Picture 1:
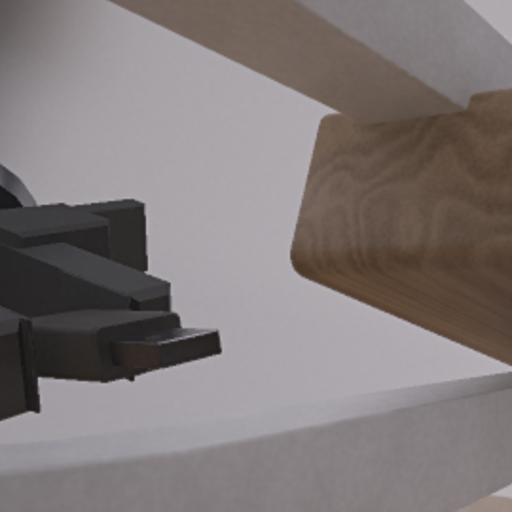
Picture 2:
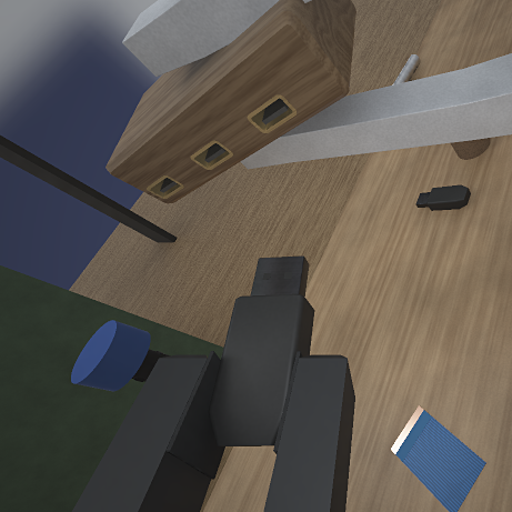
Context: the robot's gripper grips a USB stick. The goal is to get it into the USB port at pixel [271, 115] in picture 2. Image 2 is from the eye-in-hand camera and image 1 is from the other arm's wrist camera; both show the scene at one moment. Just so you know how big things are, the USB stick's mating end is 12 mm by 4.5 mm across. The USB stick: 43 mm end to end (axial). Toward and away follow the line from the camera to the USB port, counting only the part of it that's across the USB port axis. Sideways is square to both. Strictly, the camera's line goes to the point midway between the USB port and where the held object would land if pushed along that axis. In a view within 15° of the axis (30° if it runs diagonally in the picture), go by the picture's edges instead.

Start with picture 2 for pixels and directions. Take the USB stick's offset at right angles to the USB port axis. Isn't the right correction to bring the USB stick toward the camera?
Yes
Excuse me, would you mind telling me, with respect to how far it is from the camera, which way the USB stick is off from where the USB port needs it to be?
Too far from the camera
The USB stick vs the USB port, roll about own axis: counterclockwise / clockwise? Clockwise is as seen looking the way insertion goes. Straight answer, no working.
Clockwise
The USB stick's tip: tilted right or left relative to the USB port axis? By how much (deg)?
1° right
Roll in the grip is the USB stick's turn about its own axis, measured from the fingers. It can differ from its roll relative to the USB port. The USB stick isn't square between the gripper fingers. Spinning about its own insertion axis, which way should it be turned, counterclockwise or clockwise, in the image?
clockwise
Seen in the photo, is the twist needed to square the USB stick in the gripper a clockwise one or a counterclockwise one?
It's a clockwise twist.
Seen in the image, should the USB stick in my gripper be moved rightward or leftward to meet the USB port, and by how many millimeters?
Leftward, 10.5 mm
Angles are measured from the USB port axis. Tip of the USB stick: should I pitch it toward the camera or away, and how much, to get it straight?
Toward, 2°
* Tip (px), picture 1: (191, 348)
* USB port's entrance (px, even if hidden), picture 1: (408, 277)
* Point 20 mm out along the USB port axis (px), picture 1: (311, 280)
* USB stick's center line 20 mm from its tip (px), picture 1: (112, 344)
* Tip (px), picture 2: (284, 260)
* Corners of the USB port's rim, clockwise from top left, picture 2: (250, 118), (279, 97), (293, 111), (264, 131)
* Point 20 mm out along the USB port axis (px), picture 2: (259, 166)
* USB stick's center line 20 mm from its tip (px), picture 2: (271, 334)
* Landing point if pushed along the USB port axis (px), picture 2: (304, 142)
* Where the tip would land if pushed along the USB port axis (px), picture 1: (390, 350)
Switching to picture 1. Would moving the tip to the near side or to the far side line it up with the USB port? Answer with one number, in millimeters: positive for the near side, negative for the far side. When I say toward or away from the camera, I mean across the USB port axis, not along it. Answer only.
-4.5
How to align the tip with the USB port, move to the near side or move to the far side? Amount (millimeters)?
4.5 mm to the far side
